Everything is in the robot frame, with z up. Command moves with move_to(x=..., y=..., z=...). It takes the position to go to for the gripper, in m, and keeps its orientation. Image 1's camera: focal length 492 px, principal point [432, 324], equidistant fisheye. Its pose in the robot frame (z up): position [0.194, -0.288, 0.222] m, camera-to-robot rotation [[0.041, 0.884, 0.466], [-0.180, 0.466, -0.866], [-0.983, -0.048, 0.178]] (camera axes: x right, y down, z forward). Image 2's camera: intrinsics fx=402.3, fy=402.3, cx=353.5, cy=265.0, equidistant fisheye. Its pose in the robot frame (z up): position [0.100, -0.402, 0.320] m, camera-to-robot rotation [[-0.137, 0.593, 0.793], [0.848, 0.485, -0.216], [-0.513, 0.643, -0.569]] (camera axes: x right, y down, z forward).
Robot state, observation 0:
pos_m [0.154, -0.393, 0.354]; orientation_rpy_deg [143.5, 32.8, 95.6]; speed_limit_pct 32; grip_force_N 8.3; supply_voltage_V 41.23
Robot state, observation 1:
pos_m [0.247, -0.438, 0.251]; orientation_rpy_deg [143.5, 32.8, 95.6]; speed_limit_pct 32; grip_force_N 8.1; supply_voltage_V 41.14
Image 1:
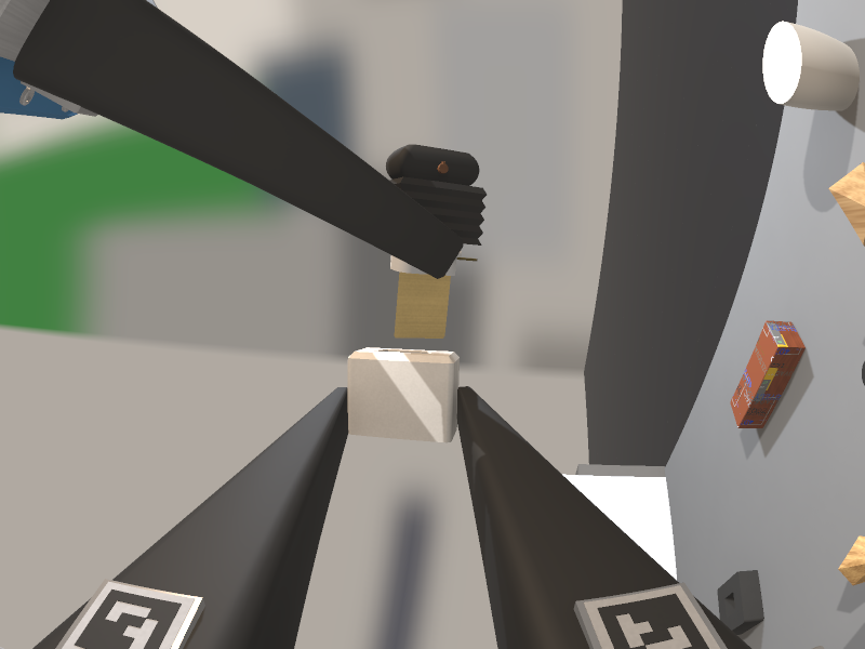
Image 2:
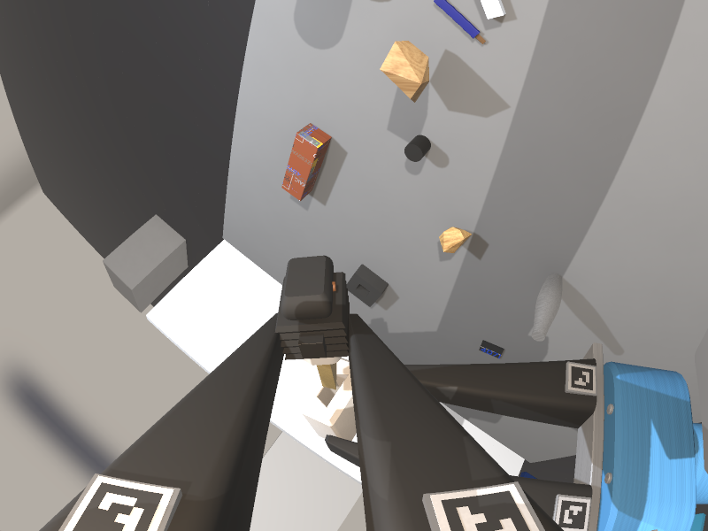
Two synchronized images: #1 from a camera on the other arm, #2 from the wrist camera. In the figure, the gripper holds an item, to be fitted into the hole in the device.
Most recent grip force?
8.1 N
